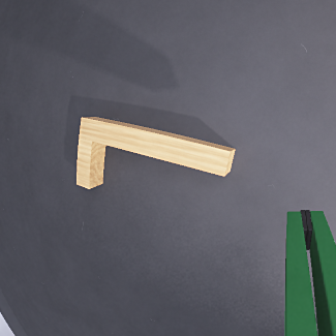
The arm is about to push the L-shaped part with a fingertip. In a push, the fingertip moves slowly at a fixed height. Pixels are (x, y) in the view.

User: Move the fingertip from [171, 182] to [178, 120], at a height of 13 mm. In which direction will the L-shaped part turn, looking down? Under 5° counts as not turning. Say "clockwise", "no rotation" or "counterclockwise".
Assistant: counterclockwise
